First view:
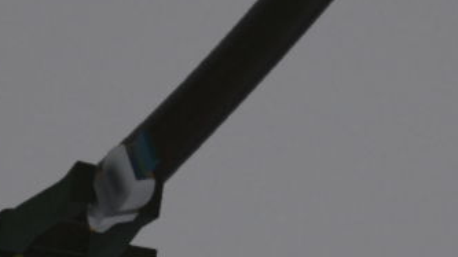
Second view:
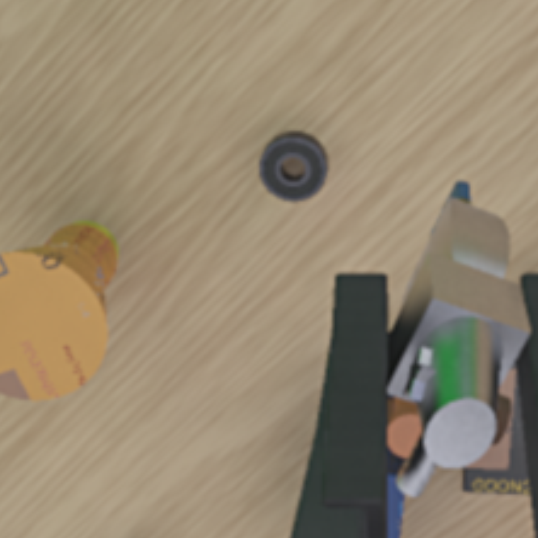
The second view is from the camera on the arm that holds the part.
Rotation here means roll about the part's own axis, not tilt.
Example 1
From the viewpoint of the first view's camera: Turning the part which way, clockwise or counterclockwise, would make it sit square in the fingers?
Clockwise
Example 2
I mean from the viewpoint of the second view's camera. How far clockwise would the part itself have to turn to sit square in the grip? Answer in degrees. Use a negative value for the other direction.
-22
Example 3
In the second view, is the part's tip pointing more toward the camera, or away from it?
Away
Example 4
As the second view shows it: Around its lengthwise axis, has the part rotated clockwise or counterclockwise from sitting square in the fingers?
Clockwise
